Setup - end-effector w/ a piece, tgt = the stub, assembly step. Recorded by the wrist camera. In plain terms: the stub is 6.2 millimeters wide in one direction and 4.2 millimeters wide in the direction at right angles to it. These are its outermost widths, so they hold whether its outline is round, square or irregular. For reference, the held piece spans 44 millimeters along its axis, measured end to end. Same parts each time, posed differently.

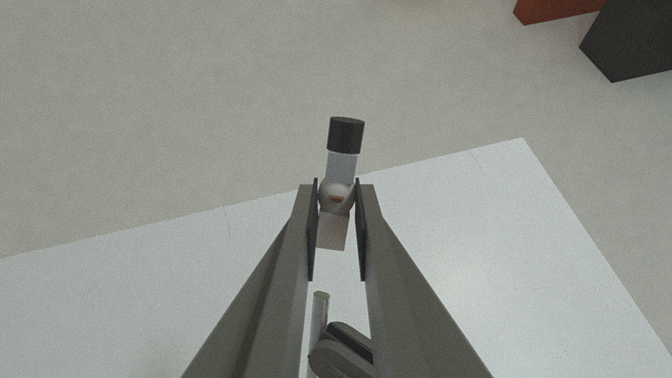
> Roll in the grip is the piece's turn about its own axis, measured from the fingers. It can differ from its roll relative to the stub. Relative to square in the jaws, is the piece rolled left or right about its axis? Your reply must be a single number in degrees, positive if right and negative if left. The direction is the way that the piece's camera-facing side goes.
-3
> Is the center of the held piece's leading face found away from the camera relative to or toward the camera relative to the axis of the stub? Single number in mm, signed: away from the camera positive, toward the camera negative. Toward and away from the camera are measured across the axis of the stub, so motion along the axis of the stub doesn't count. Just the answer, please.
3
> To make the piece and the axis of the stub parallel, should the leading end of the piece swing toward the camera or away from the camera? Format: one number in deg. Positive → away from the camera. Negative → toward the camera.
-2
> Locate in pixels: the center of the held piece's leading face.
[329, 243]
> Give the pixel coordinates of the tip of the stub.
[321, 295]

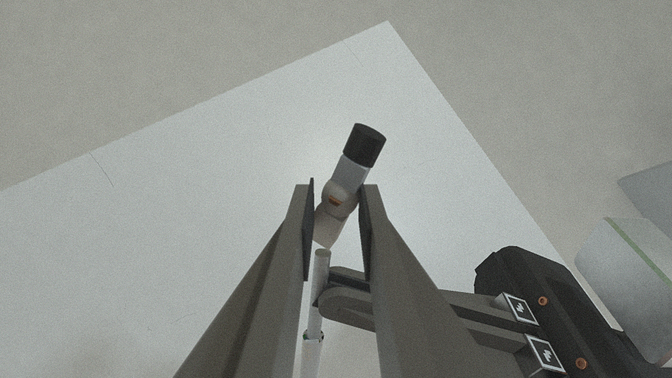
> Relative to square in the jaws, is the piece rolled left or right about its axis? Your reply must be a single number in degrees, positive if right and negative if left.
-25
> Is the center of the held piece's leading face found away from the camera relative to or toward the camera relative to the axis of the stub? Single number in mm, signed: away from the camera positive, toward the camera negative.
-1
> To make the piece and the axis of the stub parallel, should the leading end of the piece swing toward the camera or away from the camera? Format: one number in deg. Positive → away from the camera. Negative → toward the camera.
2
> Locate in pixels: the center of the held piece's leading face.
[321, 237]
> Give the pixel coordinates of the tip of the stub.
[323, 252]

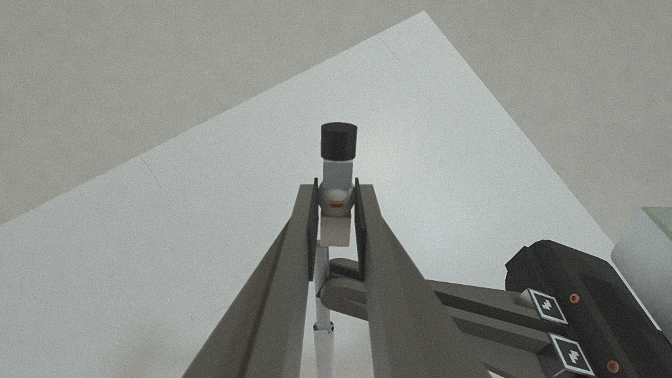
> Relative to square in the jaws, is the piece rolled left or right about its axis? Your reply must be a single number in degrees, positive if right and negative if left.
0
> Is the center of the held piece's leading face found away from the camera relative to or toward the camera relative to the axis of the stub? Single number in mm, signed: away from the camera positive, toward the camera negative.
-4
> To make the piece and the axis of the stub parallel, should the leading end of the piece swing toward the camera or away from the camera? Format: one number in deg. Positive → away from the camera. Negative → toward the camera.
1
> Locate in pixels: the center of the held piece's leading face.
[334, 239]
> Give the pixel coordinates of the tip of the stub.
[320, 243]

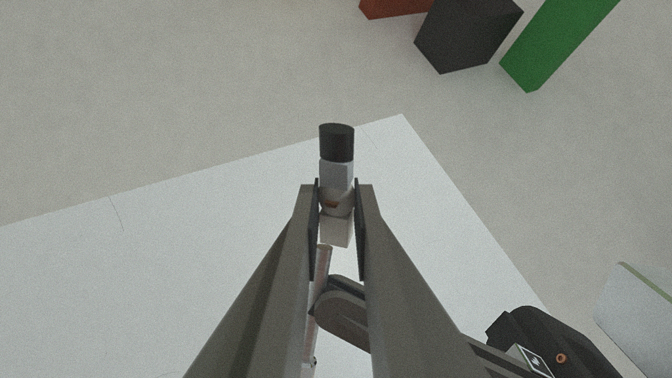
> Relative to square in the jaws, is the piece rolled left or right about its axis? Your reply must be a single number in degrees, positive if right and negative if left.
-17
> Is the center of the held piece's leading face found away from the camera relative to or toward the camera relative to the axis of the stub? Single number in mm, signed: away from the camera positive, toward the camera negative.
0
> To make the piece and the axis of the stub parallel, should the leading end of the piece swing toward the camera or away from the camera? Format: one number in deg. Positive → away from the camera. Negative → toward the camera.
-17
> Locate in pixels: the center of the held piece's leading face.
[336, 238]
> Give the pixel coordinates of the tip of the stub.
[324, 247]

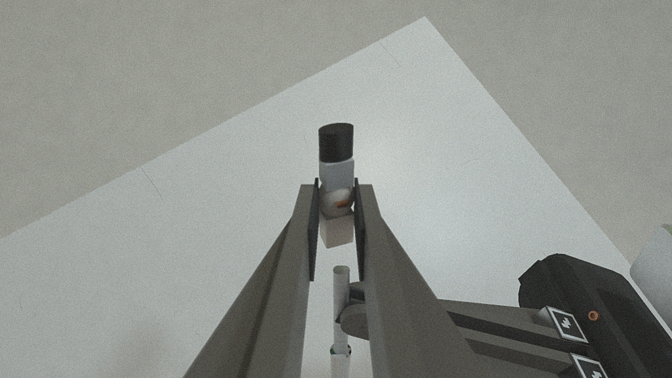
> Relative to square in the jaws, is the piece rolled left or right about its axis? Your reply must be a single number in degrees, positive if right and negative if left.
20
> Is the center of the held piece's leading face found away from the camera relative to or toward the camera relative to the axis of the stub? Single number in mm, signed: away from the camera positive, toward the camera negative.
6
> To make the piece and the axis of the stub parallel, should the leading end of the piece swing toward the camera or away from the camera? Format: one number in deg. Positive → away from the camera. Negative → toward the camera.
0
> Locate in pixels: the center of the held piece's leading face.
[336, 238]
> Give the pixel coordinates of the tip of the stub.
[341, 269]

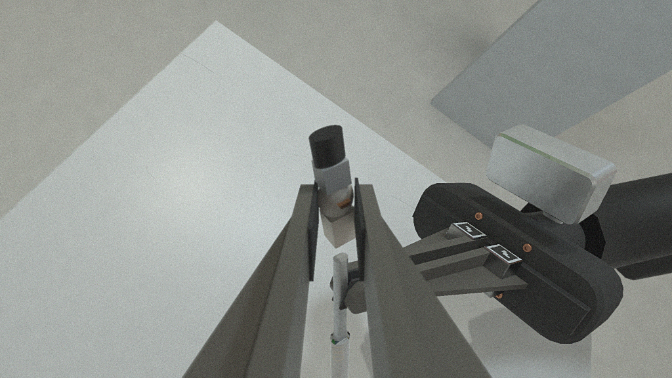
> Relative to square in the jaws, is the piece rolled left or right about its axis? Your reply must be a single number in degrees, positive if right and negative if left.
32
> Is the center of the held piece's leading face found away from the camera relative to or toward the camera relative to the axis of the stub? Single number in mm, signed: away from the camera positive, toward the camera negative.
-1
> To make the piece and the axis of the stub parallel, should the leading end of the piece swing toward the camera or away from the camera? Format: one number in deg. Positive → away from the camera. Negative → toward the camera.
-4
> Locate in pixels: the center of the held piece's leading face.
[341, 235]
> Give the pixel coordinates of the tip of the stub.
[340, 257]

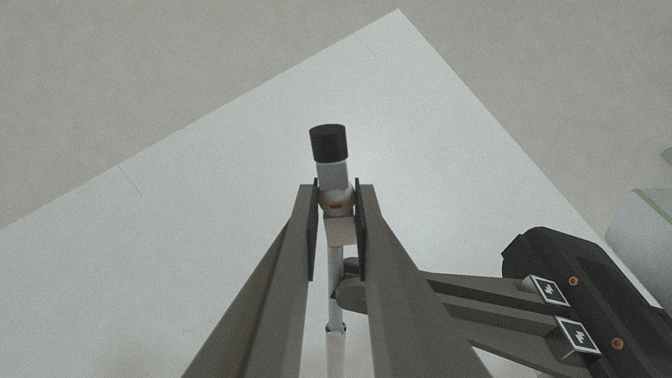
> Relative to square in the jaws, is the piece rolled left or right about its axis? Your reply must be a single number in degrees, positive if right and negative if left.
0
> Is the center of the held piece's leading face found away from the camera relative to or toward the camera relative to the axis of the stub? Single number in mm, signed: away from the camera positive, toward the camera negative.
-2
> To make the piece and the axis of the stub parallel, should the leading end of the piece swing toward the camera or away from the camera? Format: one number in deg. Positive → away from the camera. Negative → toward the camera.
0
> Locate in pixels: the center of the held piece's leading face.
[342, 237]
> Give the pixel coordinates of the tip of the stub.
[335, 243]

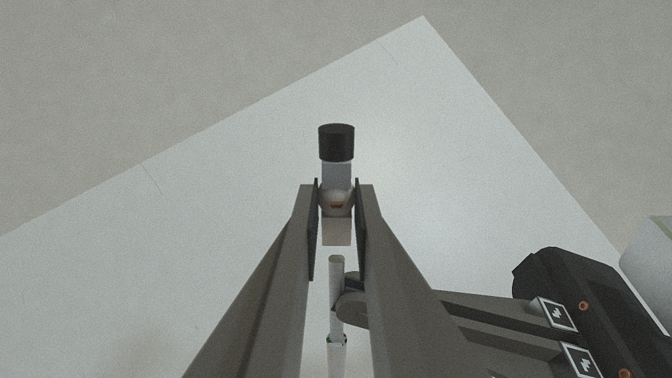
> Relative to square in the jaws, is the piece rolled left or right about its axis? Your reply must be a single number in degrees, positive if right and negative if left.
0
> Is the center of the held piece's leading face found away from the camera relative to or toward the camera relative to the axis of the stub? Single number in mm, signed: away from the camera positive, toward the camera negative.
0
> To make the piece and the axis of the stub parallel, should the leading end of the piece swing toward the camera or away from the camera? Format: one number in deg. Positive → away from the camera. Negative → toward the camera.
0
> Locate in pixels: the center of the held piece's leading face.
[336, 238]
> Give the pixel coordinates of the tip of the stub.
[336, 258]
